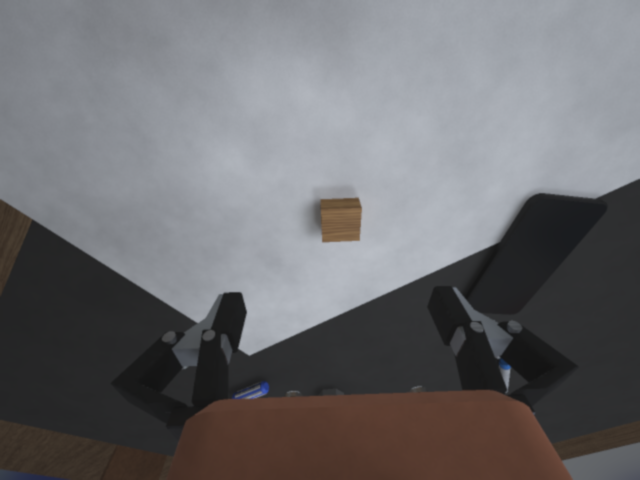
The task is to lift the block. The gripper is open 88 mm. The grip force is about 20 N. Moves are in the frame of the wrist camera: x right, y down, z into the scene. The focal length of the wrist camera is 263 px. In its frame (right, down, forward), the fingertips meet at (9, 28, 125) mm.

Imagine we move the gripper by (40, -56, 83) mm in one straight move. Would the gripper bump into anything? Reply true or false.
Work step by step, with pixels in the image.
Path of the gripper's tip: (337, 299) to (381, 205)
Height above the table: 123 mm to 24 mm
Nothing is in the way.
Answer: false
